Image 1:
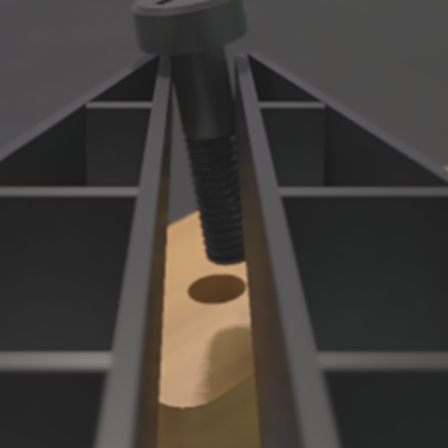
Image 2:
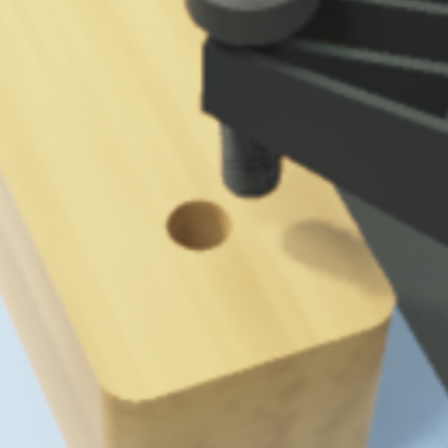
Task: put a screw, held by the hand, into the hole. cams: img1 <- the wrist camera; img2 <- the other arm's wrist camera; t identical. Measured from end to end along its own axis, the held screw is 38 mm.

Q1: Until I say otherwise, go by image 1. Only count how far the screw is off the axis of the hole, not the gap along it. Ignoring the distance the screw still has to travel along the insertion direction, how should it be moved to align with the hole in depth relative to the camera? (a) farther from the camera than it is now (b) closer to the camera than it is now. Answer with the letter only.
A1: a
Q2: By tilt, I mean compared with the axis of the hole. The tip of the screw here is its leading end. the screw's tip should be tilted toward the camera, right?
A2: no
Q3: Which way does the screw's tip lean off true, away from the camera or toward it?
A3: Toward
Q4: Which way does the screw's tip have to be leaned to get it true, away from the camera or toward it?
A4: Away
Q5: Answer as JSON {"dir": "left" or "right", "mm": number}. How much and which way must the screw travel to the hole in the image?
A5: {"dir": "left", "mm": 3}
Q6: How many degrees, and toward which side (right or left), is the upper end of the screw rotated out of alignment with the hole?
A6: 4° to the left
